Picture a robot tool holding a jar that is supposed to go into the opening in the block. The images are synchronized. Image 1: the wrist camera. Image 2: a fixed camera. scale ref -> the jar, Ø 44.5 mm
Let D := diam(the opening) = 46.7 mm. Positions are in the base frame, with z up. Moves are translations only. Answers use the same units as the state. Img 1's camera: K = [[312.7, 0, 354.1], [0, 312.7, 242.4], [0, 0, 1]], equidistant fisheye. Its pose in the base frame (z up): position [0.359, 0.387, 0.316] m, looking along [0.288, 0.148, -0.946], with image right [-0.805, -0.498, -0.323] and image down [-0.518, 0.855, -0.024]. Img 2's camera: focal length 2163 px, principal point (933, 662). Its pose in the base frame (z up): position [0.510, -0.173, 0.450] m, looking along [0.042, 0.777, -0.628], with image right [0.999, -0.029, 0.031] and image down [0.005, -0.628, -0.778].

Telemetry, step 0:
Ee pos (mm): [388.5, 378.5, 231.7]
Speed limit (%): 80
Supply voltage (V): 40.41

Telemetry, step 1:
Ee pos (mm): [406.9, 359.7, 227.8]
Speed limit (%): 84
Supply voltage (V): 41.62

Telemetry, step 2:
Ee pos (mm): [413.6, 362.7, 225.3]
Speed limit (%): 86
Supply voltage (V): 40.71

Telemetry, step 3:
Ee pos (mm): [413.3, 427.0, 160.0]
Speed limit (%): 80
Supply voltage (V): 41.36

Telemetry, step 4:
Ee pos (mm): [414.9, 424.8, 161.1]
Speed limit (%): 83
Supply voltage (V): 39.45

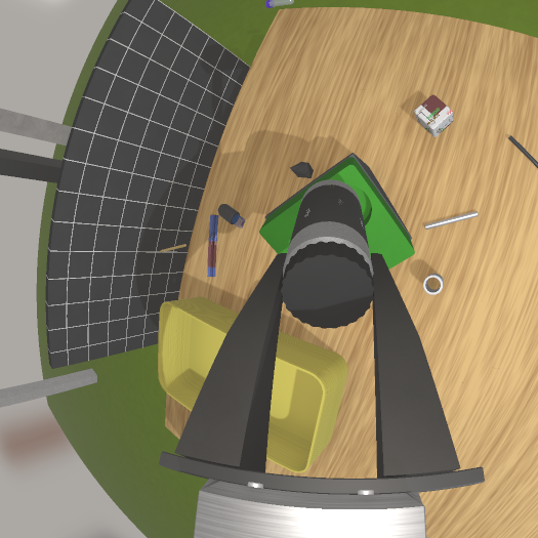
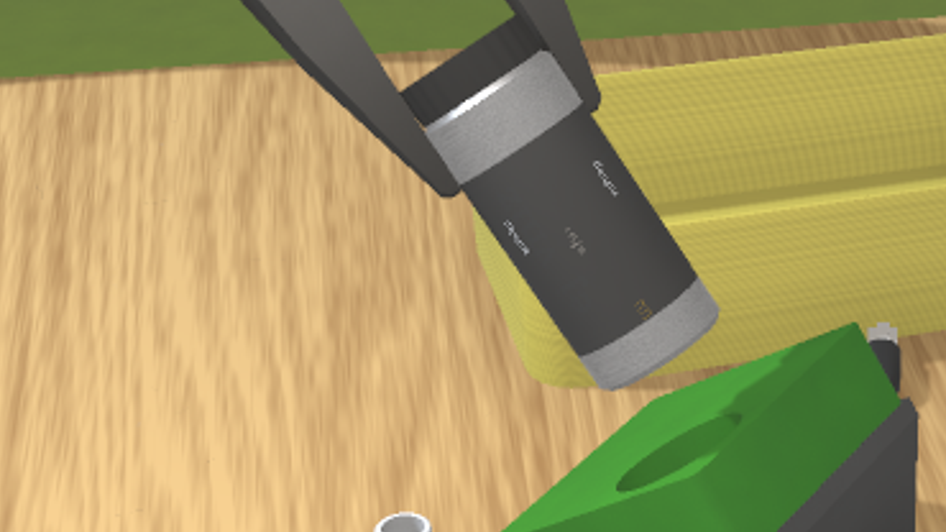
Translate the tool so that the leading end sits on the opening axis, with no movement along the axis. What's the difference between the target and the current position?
[-12.2, 7.4, -9.6]
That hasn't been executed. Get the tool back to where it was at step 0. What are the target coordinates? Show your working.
Now at [414.9, 424.8, 161.1]
Move by [-26.4, -46.3, 70.6]
x: 414.9 - 26.4 = 388.5
y: 424.8 - 46.3 = 378.5
z: 161.1 + 70.6 = 231.7
Answer: [388.5, 378.5, 231.7]
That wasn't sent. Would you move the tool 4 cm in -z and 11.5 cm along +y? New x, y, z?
[414.9, 539.8, 121.1]
